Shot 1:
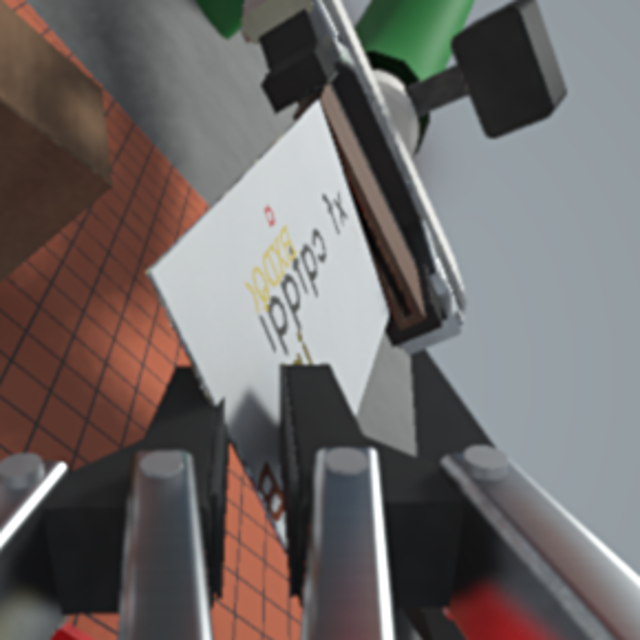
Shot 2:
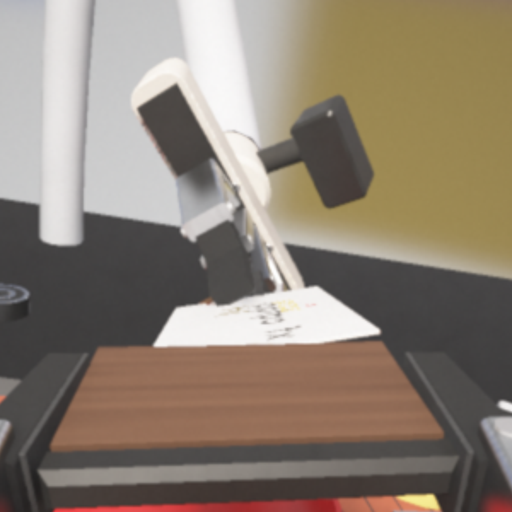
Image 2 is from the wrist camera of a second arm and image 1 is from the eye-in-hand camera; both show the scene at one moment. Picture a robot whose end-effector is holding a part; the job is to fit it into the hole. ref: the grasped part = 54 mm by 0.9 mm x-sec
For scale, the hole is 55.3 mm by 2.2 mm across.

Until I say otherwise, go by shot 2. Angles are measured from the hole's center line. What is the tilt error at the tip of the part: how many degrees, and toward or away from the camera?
11.5° toward the camera
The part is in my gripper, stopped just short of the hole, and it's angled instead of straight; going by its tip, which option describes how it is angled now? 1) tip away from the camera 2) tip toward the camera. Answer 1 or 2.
2
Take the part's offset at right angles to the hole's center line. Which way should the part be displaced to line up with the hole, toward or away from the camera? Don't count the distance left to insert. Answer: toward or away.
toward
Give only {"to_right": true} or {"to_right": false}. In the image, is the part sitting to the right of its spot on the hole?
{"to_right": true}
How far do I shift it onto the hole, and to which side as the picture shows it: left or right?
4 mm to the left
